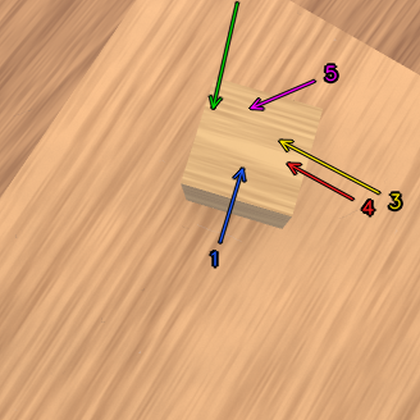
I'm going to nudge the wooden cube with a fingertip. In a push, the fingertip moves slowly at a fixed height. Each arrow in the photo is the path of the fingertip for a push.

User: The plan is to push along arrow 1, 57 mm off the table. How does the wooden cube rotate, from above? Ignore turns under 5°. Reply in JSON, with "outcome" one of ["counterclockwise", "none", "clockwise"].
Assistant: {"outcome": "none"}
